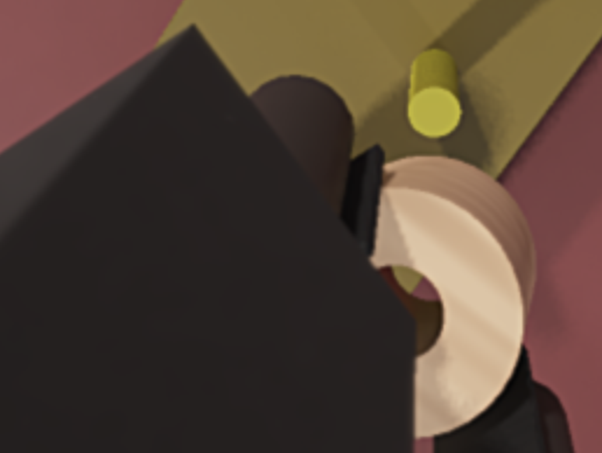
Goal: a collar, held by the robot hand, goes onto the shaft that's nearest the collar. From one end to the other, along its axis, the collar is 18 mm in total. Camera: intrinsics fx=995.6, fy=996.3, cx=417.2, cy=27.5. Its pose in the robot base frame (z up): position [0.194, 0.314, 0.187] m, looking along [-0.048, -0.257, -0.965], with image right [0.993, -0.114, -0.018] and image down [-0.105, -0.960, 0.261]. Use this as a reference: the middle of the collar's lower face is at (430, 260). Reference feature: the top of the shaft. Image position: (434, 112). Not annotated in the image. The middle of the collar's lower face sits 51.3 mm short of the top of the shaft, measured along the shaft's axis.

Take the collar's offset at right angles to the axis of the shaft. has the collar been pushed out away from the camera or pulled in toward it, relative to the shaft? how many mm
pulled in toward the camera, 2 mm
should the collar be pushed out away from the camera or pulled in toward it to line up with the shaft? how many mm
pushed out away from the camera, 2 mm
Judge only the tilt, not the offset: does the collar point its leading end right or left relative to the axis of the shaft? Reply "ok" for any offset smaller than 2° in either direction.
Right
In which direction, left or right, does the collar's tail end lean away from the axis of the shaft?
Left
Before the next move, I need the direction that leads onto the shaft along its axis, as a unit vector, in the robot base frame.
[0.00, 0.00, -1.00]
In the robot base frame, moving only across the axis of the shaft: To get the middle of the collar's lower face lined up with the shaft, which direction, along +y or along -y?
-y
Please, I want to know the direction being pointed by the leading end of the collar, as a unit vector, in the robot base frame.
[0.14, -0.24, -0.96]
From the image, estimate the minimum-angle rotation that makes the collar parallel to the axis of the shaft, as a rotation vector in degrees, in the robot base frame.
[14, 8, 0]
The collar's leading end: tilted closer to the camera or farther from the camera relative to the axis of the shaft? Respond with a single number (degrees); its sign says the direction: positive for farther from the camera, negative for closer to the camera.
13
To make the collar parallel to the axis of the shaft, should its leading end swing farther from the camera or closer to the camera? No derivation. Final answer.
Closer
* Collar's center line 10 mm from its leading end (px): (413, 287)
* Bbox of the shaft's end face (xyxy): [408, 87, 460, 136]
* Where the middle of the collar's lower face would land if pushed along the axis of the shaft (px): (432, 99)
